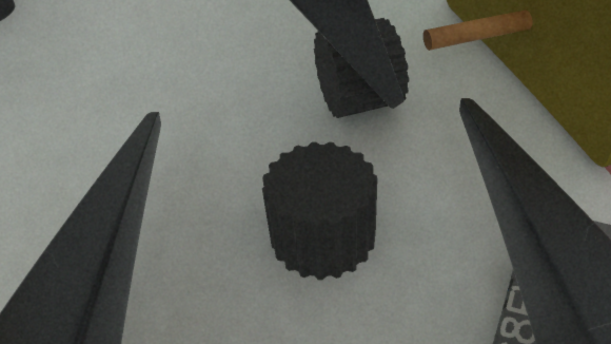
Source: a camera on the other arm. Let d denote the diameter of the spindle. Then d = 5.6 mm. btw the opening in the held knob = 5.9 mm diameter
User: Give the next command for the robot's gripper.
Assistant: Shift the held knob 3.4 mm toward the top of the picture and 10.1 mm toward the viewer. Then slide it straight on.
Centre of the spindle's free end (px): [427, 40]
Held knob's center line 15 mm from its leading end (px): [340, 71]
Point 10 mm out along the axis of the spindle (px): [392, 47]
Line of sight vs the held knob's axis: 70°
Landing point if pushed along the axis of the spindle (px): [416, 55]
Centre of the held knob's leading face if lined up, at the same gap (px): [401, 45]
